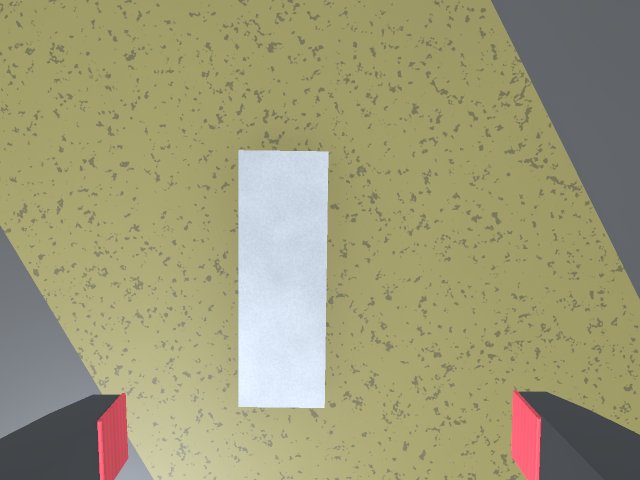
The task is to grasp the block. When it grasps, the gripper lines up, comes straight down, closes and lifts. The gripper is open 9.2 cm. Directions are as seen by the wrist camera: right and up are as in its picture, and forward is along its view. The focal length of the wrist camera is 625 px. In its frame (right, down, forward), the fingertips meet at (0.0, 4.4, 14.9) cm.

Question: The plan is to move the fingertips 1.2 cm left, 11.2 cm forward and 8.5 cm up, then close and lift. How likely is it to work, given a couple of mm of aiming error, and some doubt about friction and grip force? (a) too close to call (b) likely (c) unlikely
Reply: b

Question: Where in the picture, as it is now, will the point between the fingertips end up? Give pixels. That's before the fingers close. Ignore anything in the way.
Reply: (290, 142)

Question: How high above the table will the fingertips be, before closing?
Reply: 0.4 cm

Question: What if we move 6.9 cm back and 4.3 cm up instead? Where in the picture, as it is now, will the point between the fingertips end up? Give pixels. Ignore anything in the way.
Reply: (319, 247)

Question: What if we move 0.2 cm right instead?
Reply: (326, 424)
